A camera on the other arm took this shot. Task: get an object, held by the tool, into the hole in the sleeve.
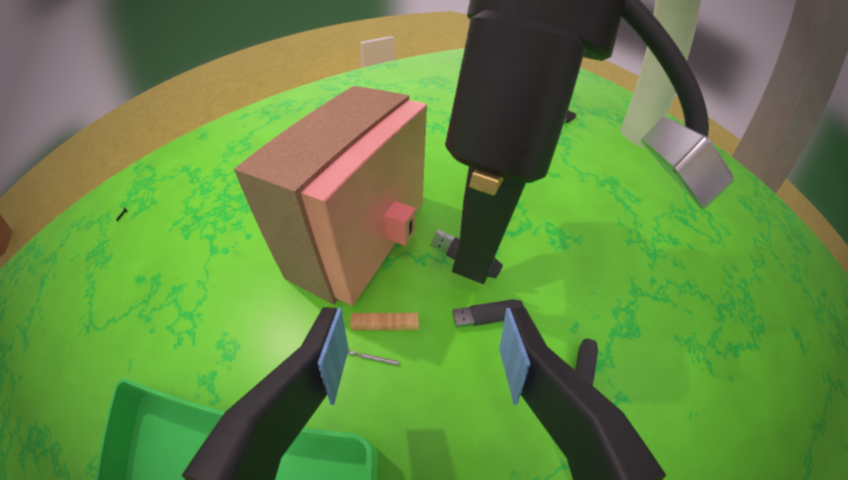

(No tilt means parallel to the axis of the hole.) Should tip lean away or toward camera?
away
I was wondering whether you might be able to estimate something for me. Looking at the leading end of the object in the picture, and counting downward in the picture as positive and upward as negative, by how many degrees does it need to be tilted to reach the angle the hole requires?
+8°
